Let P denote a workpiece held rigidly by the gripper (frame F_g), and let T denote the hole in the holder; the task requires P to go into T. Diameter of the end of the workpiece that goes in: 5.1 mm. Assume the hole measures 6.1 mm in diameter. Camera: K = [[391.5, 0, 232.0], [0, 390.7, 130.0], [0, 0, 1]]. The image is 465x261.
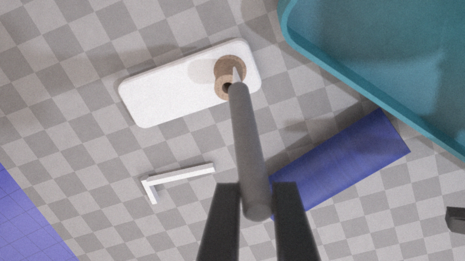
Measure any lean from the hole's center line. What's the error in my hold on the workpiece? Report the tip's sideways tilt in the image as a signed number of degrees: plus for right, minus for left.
-7°

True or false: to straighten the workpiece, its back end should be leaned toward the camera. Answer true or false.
true

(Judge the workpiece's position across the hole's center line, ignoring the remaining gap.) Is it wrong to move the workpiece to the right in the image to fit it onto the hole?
Yes

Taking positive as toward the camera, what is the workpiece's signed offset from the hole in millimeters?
+11 mm
